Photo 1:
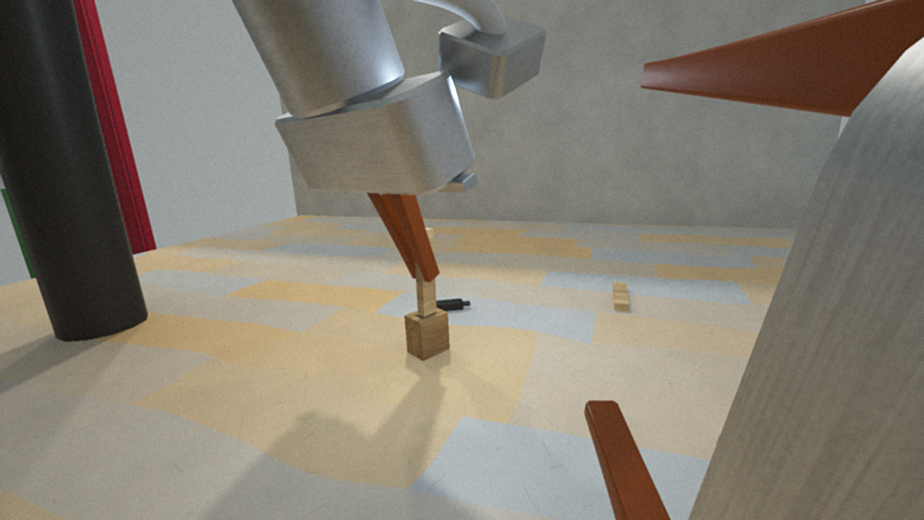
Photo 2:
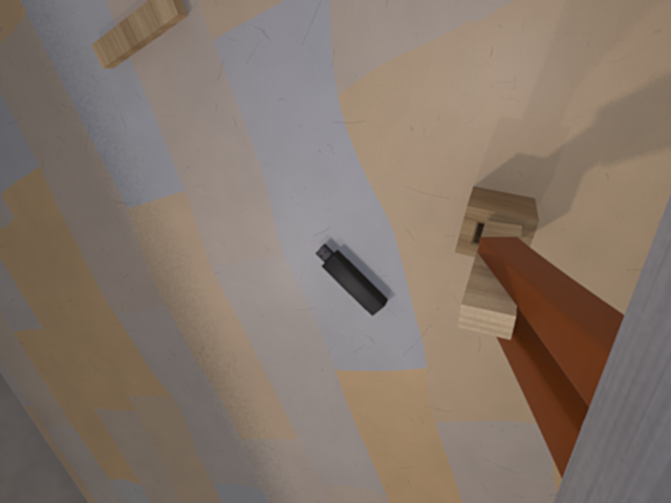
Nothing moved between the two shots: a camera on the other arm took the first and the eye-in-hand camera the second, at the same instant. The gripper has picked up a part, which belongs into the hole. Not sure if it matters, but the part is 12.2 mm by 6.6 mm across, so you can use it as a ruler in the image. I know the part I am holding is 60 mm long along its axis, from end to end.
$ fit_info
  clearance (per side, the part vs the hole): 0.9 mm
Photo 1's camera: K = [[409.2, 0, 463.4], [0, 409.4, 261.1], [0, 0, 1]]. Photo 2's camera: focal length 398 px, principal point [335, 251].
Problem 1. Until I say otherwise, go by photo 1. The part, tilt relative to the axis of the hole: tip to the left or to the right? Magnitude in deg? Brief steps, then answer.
Tip at [427, 313]
20 mm back along its center line: [426, 286]
If it were straight, that would be at [425, 286]
The difference has a component of 0.5 px to the right
At about 1.44 px/mm, that's 0.5 / 1.44 = 0.3 mm
Its tail end leans asin(0.3 / 20) = 1° that way, so its tip points to the left
Answer: 1° left

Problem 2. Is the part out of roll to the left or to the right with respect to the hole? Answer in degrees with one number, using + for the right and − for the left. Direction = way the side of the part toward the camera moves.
6

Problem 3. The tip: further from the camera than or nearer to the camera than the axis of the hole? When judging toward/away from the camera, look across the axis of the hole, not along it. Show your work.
Photo 1: tip at [427, 313], hole at [426, 313]
Photo 2: tip at [501, 231], hole at [494, 237]
Let g be the gap along the axis, d the offset away from photo 1's camera, and s the offset to the right in photo 1
s ≈ 0.9 mm
In photo 1 it looks 0.3 mm out along the axis: 0.92 g + 0.39 d = 0.3
In photo 2 it looks 2.3 mm across the axis (right is positive): -0.73 d - 0.68 s = 2.3
Solving: g = 2.0 mm, d = -4.0 mm
Answer: Nearer

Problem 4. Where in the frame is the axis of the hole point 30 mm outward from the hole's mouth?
[423, 274]

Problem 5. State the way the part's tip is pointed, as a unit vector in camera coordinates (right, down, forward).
[0.02, 0.97, 0.23]

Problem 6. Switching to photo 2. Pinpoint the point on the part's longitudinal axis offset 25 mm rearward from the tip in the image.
[496, 260]

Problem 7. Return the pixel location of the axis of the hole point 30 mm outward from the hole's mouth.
[491, 272]

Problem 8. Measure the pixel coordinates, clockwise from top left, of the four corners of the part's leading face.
[485, 220], [522, 225], [518, 242], [482, 237]

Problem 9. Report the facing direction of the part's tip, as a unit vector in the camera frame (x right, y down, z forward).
[0.41, -0.40, 0.82]

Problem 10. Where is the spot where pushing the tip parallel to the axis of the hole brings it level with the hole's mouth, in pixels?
[502, 229]

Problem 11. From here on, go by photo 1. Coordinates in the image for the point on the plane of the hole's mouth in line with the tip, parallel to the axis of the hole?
[427, 315]

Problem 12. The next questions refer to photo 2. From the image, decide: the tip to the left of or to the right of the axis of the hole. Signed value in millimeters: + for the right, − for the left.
2.3

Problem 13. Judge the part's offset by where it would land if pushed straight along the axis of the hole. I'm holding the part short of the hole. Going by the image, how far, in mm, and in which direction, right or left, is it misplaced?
2.3 mm, right

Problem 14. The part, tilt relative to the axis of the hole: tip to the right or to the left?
Right

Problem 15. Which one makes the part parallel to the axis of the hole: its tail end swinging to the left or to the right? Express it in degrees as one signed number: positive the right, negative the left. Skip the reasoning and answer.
2
